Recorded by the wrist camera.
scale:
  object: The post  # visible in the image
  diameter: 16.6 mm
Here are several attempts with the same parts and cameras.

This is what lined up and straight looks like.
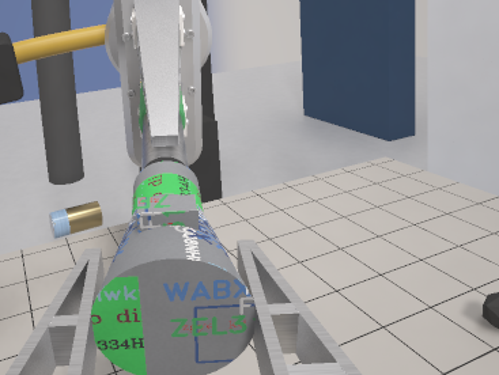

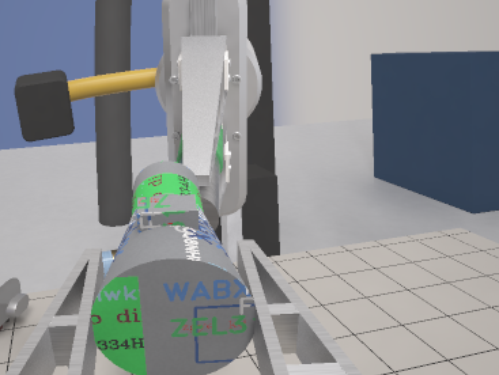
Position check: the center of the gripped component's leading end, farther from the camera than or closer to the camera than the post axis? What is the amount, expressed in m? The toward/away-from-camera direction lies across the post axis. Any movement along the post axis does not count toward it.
0.0118 m closer
